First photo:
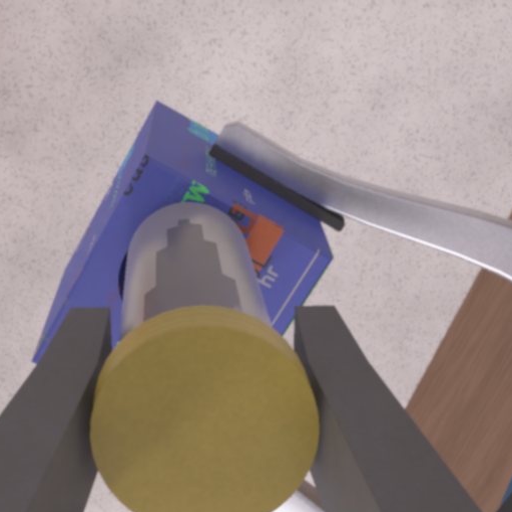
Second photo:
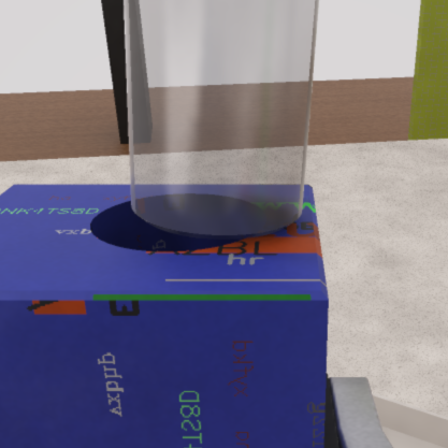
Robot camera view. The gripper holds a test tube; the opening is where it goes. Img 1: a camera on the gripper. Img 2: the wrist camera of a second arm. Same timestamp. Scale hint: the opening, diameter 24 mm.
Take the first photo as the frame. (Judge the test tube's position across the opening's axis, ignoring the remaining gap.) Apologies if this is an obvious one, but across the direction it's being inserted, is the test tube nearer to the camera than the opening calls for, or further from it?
nearer
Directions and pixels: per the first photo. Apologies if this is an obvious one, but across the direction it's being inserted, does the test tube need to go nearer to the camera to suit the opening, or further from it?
further
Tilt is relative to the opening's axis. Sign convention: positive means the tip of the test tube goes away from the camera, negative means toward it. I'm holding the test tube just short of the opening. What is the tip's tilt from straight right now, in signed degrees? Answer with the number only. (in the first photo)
3
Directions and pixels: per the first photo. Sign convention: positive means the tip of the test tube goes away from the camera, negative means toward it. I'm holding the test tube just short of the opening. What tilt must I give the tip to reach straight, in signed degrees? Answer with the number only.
-3
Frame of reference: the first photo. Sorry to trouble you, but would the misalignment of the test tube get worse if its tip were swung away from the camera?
Yes
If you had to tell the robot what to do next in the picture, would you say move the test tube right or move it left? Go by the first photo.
I'd say move it left.
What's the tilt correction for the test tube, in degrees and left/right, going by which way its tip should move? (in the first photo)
2° right
